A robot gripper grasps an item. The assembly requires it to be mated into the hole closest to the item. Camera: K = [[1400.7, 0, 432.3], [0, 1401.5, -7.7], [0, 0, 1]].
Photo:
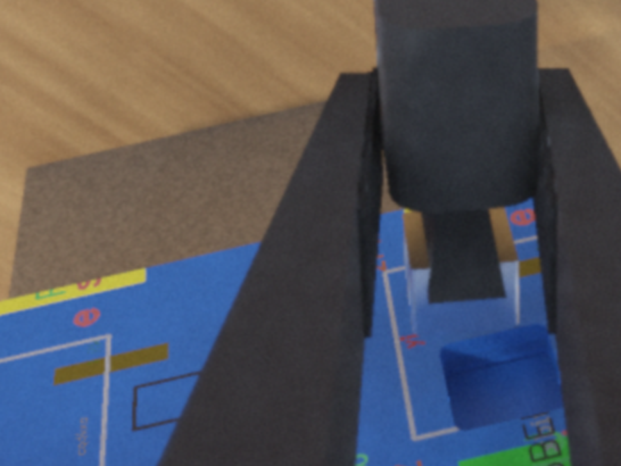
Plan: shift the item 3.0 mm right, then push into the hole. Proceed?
No. Tilt the item's rear end 8 deg left and 10 deg towards the camera, pivoting on its tip. Twist it 2 deg counterclockwise, as seen from its rear end. Then make that move, and push it straight in.
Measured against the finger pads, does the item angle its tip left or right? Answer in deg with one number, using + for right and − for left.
0
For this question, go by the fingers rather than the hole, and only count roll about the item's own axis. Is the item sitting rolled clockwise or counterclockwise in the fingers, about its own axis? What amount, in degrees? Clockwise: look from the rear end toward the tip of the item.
counterclockwise, 6 deg
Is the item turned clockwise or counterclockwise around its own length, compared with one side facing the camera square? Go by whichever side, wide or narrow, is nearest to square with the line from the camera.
counterclockwise
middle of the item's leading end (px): (460, 302)
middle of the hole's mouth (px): (501, 375)
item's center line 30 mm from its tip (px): (453, 65)
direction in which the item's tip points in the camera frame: [0.03, 0.92, 0.39]
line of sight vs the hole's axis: 41 deg
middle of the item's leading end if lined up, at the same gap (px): (486, 300)
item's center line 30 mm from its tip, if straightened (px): (417, 98)
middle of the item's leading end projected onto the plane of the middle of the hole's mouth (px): (476, 377)
